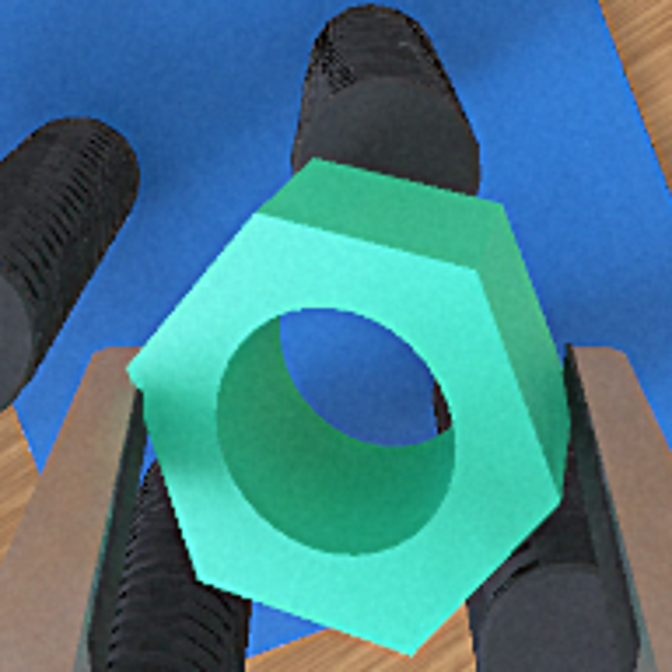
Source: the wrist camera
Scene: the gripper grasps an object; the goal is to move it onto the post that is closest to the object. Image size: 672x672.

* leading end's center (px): (380, 341)
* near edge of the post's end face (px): (378, 84)
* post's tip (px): (387, 172)
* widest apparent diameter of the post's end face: 177 px
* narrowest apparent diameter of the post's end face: 175 px
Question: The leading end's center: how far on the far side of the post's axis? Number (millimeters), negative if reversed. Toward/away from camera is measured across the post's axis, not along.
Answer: 17.0
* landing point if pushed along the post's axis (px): (377, 312)
